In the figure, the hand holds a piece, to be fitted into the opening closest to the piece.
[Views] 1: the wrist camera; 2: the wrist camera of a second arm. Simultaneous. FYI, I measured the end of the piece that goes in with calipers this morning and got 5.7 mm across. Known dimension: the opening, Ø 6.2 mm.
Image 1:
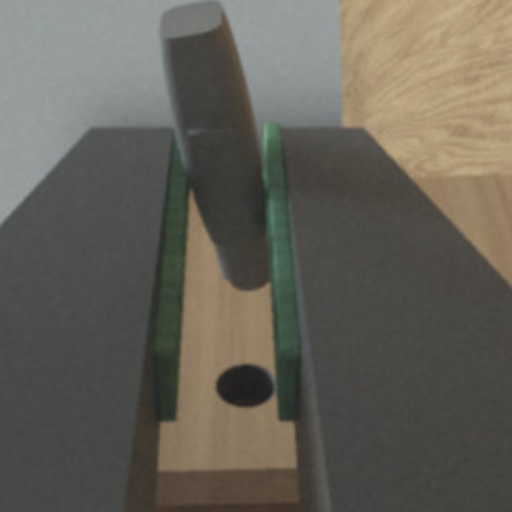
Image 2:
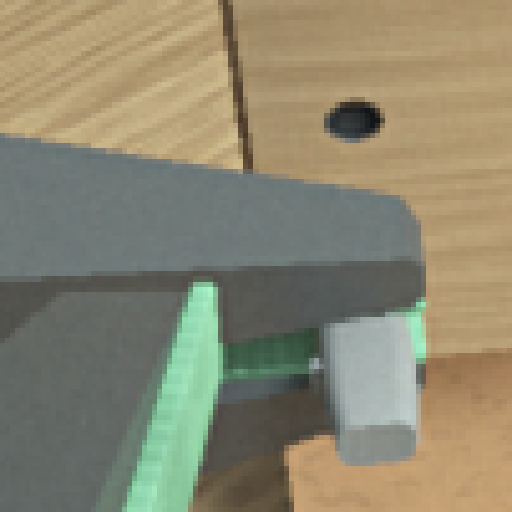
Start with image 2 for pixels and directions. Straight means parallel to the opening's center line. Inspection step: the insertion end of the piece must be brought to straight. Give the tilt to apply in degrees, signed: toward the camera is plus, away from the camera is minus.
9°
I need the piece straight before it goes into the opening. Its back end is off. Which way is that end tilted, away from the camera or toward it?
Toward the camera.
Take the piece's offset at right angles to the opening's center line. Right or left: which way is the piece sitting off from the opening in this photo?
left
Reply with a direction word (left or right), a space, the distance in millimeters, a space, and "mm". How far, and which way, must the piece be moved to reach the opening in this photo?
right 1.7 mm
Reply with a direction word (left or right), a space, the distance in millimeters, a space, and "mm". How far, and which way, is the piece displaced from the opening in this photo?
left 1.7 mm
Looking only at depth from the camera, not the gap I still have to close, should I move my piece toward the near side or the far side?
Toward the near side.
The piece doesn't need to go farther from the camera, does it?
No, it doesn't.
